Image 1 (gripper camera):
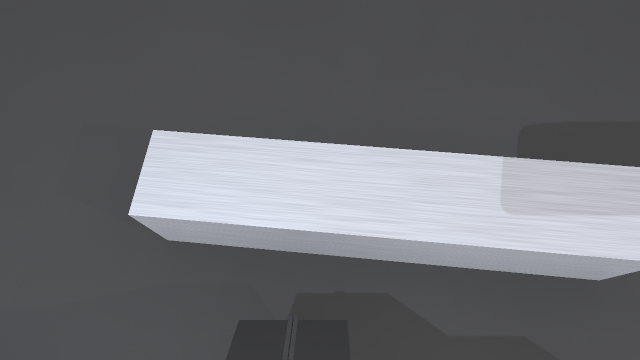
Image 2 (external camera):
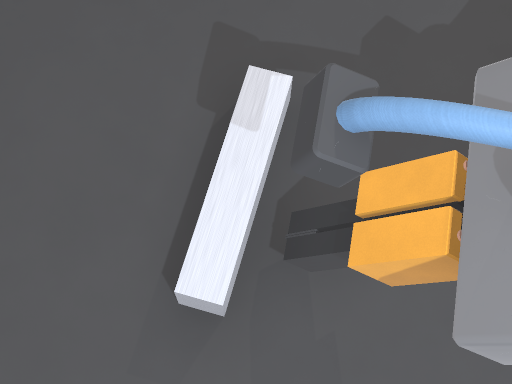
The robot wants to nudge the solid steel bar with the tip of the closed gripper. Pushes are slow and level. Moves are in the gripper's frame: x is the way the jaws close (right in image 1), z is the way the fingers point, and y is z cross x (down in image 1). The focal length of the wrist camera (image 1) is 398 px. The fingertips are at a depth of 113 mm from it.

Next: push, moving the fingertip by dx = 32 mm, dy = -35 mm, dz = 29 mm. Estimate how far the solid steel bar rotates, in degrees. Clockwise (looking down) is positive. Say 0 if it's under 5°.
0

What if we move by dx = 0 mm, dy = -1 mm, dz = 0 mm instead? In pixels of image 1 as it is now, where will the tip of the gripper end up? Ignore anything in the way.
(294, 344)
